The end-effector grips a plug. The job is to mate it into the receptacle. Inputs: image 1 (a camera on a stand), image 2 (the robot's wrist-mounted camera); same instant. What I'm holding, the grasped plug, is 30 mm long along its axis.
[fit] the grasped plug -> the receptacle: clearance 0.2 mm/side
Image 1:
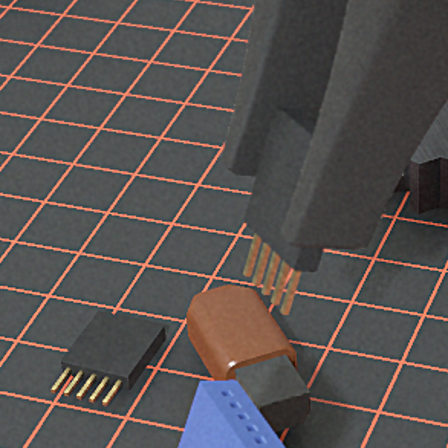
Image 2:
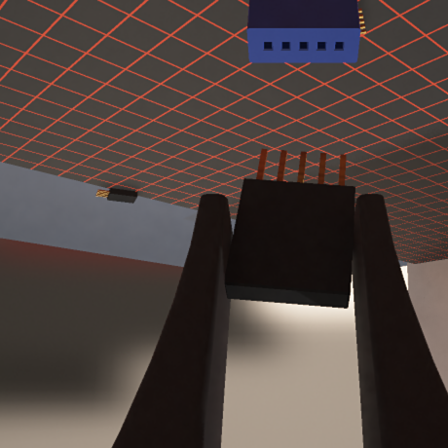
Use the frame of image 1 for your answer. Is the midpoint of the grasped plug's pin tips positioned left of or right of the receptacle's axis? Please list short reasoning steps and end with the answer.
Tip at [265, 293], receptacle at [242, 415]
Gap along the axis ≈ 25.3 mm
Pushed straight in, it lands at [223, 415]
Its miss has a component of 18.0 px left
Scale that way ≈ 5.7 px/mm
Offset = 18.0 / 5.7 = 3.2 mm
Final answer: left
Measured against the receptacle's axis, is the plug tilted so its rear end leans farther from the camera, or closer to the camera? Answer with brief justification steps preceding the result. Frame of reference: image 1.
Tip at [265, 293]
20 mm back along its center line: [297, 184]
If it were straight, that would be at [300, 190]
The difference has a component of 4.6 px farther from the camera
At about 2.49 px/mm, that's 4.6 / 2.49 = 1.8 mm
Its rear end leans asin(1.8 / 20) = 5° that way, so its tip points closer to the camera
Final answer: farther
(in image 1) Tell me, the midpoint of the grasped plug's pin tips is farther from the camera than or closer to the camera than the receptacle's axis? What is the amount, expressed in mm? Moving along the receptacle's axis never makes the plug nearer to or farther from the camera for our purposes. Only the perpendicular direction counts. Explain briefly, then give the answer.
Image 1: tip at [265, 293], receptacle at [242, 415]
Image 2: tip at [303, 153], receptacle at [303, 46]
Let g be the gap along the axis, d the offset away from image 1's camera, and s the offset to the right in image 1
s ≈ -3.2 mm
In image 1 it looks 20.6 mm out along the axis: 0.86 g + 0.52 d = 20.6
In image 2 it looks 17.8 mm out along the axis: 0.58 g - 0.49 d - 0.65 s = 17.8
Solving: g = 25.3 mm, d = -2.2 mm
Final answer: 2.2 mm closer
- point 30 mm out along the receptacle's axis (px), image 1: [292, 271]
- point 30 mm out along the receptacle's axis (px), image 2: [305, 158]
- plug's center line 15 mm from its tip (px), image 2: [295, 219]
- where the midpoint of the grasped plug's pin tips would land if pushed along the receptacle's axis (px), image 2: [302, 62]
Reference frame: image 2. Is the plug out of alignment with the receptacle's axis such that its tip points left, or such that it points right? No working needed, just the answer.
right
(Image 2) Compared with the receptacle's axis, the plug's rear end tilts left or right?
left
